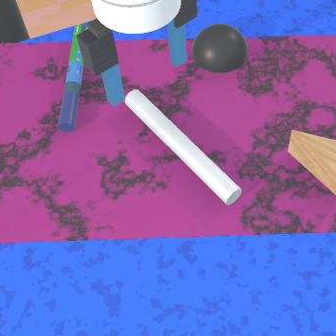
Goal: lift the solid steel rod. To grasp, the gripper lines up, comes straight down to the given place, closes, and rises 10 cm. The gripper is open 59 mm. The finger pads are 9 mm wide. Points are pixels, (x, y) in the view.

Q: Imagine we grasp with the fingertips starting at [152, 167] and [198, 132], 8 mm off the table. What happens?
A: It's held firmly, and lifts cleanly.
